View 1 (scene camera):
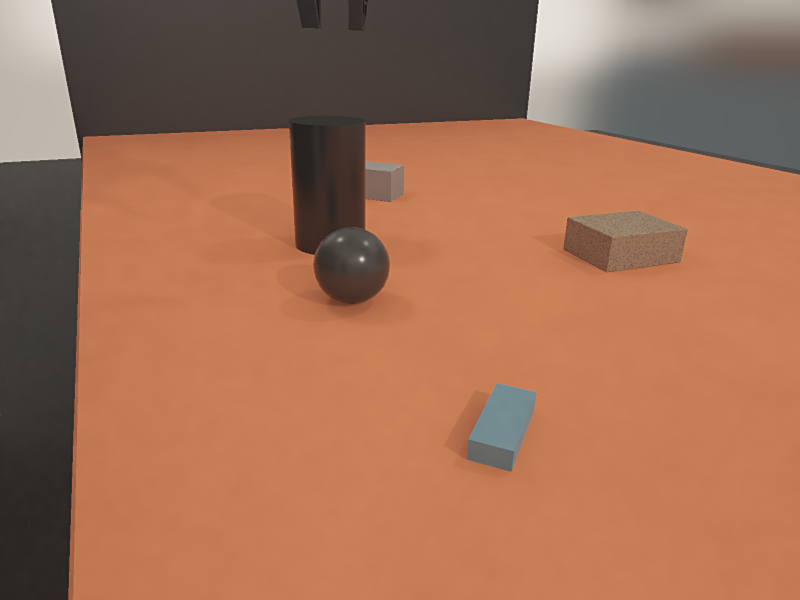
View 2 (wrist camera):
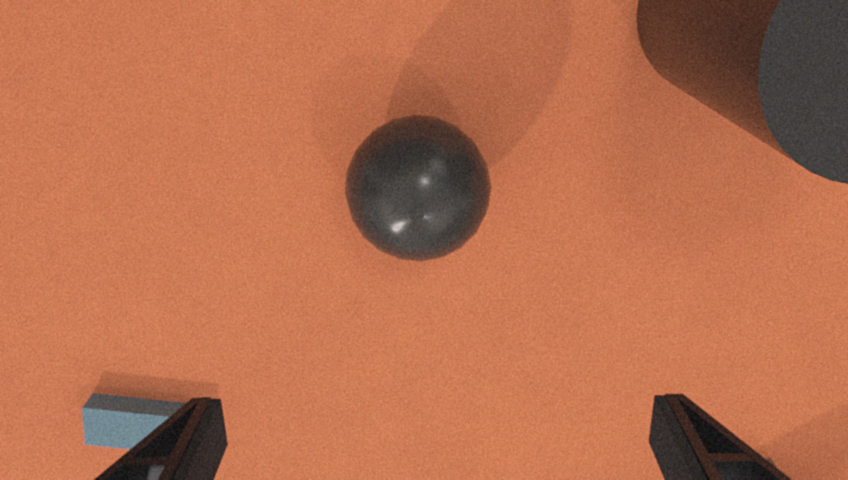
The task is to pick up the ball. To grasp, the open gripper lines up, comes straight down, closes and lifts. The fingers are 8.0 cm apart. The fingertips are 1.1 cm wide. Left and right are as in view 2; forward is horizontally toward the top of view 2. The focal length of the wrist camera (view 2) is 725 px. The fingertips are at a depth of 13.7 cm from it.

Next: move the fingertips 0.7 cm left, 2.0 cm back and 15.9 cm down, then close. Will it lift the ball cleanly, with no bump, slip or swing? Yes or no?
Yes

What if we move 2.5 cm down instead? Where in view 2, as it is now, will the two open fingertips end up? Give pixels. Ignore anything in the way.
(255, 349) and (618, 346)

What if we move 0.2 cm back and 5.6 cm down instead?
(280, 295) and (587, 291)
